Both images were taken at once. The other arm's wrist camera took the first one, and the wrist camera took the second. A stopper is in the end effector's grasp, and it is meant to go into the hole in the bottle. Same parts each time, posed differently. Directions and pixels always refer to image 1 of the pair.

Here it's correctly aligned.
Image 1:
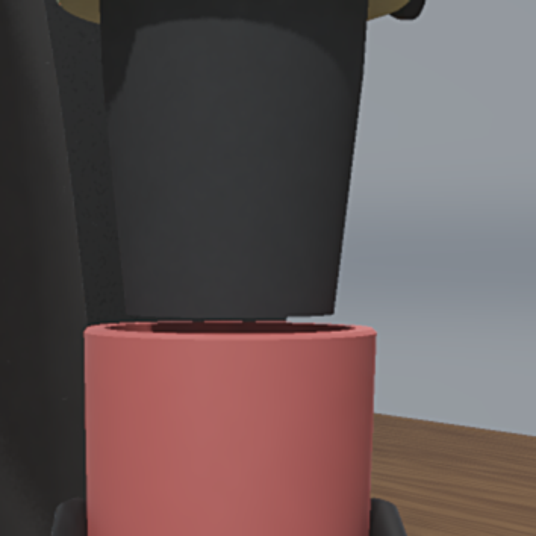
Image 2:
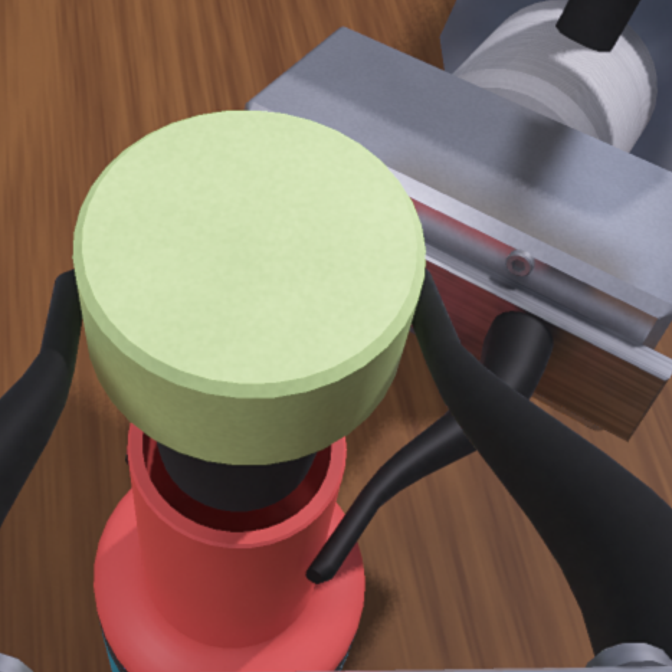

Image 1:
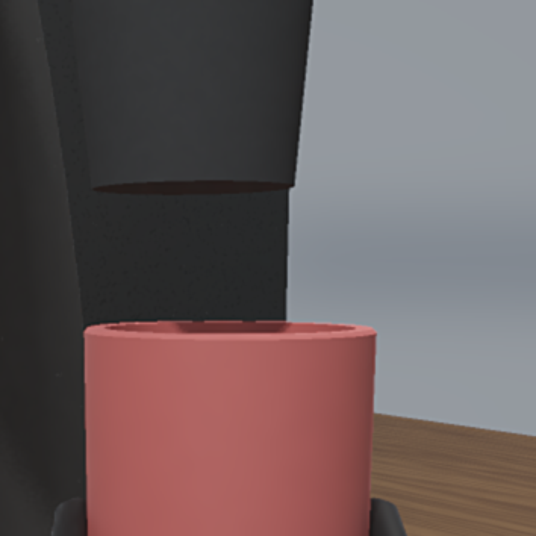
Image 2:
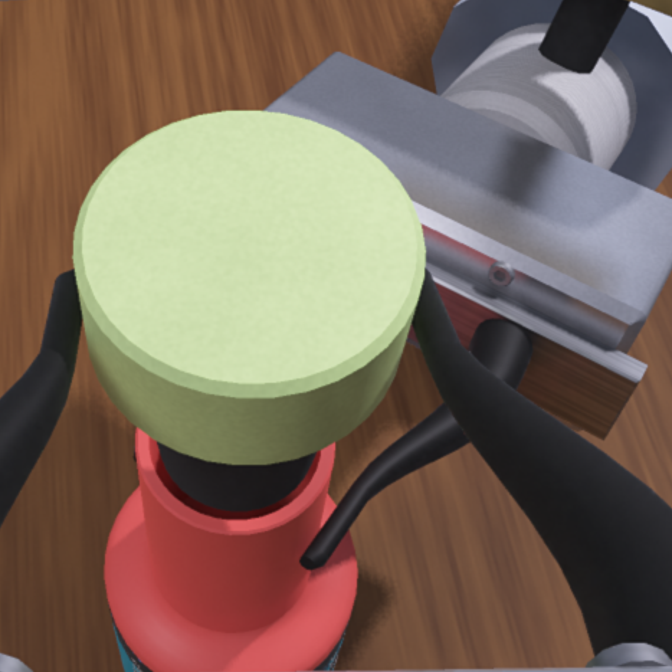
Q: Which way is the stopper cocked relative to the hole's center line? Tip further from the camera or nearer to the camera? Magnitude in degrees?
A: 0°
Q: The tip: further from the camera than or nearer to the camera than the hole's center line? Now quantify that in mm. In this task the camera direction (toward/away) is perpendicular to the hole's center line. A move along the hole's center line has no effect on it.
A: Further, 6 mm
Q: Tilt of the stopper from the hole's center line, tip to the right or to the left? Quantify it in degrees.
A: Right, 1°
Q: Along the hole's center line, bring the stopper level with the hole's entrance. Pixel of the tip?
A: (192, 324)

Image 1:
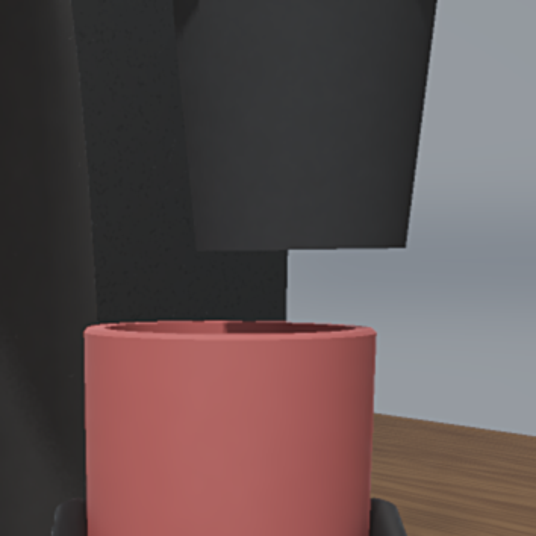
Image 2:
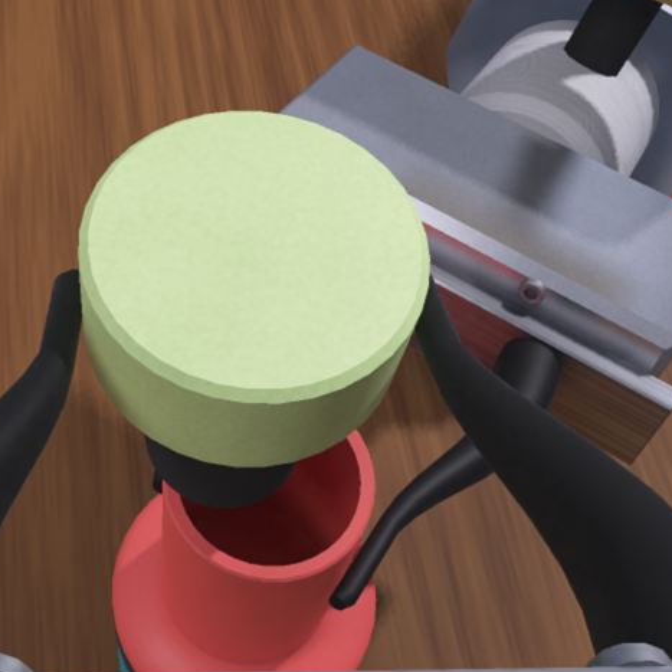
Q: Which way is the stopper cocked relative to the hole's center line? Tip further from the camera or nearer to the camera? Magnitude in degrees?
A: Further, 1°
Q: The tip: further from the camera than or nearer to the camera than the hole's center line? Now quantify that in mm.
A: Further, 2 mm
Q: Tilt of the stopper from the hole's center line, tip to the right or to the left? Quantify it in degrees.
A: Right, 1°
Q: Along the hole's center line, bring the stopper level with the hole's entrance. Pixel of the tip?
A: (298, 326)
